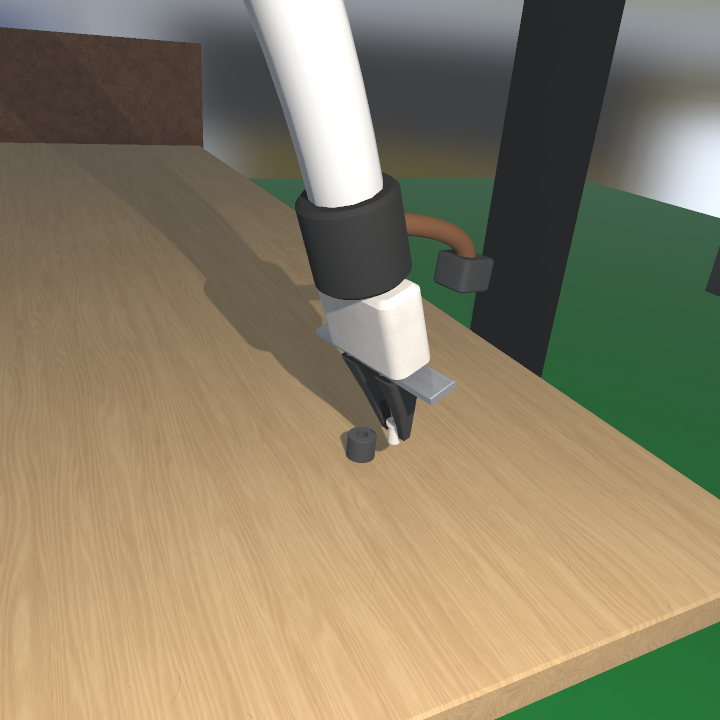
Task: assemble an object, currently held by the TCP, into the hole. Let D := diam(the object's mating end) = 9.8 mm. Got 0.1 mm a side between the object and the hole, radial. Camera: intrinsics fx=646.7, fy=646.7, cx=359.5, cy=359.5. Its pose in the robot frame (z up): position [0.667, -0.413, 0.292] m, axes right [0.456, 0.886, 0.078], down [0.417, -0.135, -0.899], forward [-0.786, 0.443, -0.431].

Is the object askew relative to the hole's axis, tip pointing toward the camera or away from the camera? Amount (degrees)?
away, 3°
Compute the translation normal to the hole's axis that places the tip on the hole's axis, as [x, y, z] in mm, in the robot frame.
[-37.0, -6.0, 0.0]
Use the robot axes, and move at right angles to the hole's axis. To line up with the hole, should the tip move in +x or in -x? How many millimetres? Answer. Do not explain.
-x, 37.0 mm
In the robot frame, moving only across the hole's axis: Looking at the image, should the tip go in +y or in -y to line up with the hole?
-y
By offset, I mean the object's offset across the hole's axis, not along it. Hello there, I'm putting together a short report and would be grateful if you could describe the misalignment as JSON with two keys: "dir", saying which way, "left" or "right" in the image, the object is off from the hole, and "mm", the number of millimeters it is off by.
{"dir": "right", "mm": 24.6}
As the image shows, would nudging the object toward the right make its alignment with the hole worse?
Yes
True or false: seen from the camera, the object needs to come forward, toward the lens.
False
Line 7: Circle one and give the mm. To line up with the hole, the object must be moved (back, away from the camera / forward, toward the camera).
Back, away from the camera, 28.2 mm
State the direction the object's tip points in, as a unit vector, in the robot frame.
[-0.02, 0.07, -1.00]
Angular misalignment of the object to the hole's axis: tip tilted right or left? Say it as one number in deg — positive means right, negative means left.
3
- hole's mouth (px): (362, 434)
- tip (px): (394, 440)
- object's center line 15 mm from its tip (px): (395, 424)
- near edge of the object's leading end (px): (393, 444)
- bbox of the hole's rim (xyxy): [355, 430, 368, 437]
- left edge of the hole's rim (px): (355, 433)
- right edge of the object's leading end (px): (400, 441)
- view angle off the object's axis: 54°
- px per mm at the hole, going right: 1.3
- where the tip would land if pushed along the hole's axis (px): (392, 457)
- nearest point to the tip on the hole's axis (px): (363, 417)
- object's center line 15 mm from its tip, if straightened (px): (396, 423)
